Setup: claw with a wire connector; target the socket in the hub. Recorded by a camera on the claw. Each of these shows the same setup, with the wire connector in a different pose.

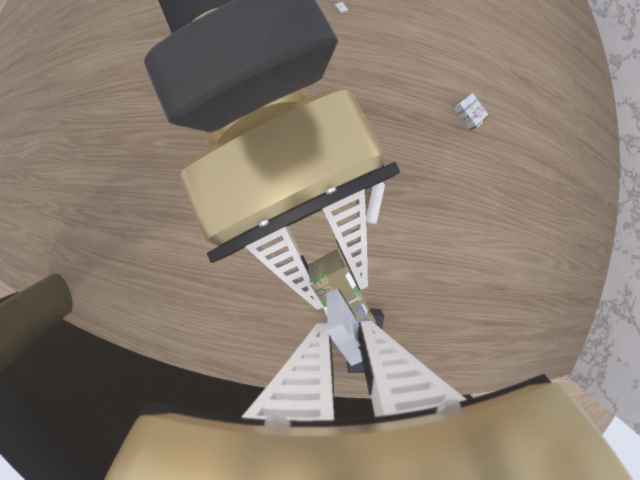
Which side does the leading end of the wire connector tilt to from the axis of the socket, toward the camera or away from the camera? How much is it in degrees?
Toward, 1 degree
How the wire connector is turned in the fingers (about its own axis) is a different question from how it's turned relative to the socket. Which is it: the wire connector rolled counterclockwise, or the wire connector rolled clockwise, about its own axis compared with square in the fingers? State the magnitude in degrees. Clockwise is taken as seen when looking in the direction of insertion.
Counterclockwise, 27 degrees
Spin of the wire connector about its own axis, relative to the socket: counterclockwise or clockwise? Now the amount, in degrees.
Counterclockwise, 1 degree
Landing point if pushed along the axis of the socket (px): (339, 303)

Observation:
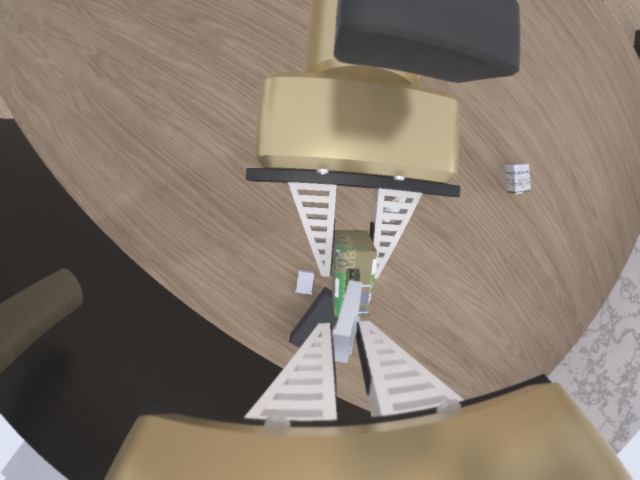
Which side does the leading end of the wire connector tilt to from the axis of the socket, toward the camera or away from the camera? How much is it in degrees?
Toward, 11 degrees
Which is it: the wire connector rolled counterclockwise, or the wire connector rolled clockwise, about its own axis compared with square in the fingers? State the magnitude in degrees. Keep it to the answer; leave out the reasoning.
0 degrees
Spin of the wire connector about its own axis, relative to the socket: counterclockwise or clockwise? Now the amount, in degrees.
0 degrees
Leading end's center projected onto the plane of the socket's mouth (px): (352, 286)
